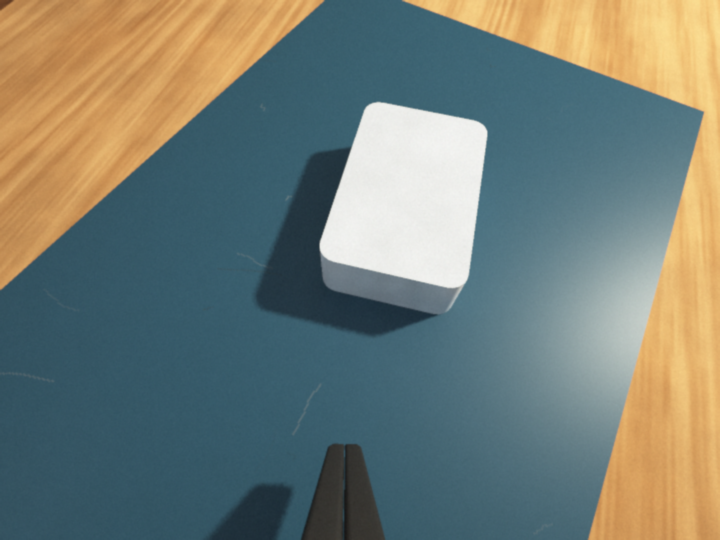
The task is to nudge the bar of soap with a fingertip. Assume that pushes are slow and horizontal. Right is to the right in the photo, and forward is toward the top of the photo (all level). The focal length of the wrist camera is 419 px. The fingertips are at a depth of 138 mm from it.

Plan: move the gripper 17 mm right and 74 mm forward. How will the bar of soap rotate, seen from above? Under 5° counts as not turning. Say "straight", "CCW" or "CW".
straight

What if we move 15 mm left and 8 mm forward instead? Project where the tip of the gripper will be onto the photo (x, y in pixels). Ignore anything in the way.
[300, 424]

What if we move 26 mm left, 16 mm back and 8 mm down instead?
[264, 504]

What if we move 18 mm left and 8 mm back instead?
[288, 475]
